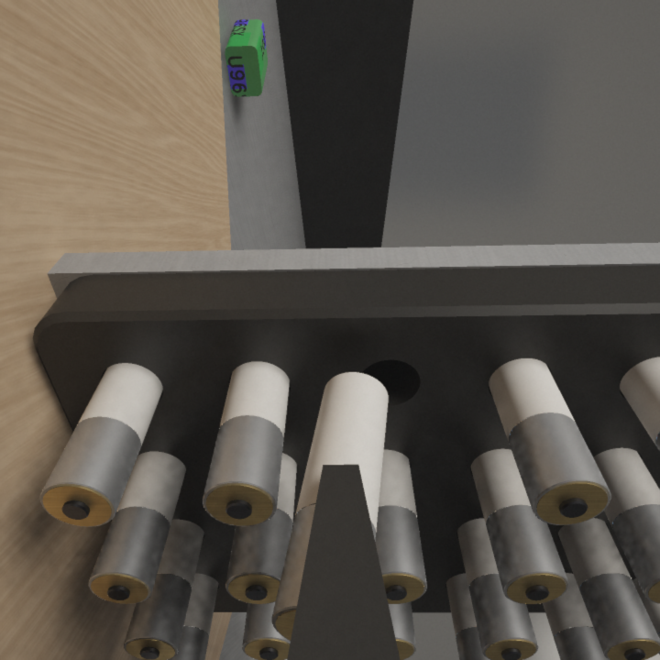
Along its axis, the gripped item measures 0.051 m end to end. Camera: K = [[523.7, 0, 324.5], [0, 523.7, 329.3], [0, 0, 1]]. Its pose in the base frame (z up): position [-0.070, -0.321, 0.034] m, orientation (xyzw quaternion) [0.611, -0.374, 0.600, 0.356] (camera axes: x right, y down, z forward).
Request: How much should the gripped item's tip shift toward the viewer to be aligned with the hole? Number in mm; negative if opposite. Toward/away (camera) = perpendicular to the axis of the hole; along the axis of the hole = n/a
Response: -6.2
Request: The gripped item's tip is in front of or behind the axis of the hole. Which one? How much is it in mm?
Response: in front, 6.2 mm
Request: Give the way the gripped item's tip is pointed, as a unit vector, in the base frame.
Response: [0.90, -0.41, 0.15]
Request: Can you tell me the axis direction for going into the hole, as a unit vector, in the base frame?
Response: [0.90, -0.43, 0.00]
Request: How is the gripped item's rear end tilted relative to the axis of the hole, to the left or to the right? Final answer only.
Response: left
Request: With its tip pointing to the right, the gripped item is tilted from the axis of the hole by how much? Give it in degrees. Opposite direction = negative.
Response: +9
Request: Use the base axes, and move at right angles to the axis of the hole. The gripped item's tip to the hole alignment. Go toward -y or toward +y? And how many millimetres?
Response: -y, 4.9 mm
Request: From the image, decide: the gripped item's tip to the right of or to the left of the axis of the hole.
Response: left
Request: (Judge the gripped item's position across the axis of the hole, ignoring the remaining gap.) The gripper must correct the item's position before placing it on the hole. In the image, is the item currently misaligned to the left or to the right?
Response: To the left
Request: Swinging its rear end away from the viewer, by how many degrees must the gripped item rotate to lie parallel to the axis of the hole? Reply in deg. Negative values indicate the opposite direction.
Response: 0
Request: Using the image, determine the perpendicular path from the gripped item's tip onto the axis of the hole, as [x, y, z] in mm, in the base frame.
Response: [-2.3, -4.9, 8.4]
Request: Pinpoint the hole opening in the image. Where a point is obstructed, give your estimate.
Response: (389, 383)
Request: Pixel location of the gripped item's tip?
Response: (356, 395)
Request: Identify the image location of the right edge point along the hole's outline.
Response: (420, 381)
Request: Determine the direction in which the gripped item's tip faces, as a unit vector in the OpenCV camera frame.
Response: [0.16, -0.61, 0.78]
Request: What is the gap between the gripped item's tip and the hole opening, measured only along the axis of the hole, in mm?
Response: 9.5 mm
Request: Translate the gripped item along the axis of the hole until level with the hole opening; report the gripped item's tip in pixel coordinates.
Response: (354, 367)
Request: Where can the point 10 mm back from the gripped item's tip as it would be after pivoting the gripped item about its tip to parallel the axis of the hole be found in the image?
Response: (357, 428)
